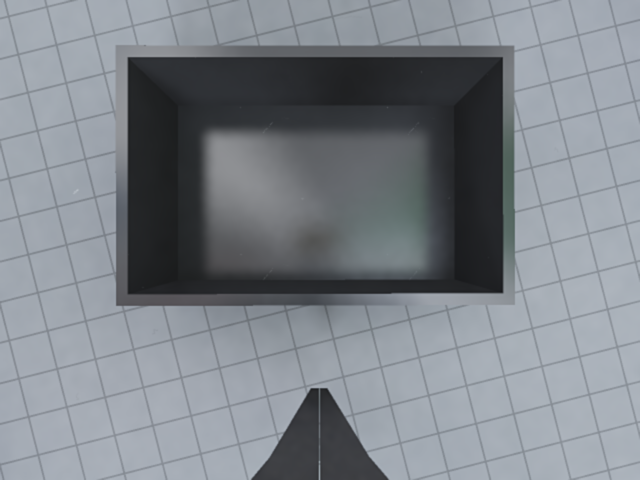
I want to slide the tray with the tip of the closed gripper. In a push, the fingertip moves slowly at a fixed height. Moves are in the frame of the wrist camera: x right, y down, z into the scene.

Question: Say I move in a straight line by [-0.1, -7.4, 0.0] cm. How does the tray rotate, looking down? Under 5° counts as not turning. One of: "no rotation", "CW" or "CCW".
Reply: no rotation
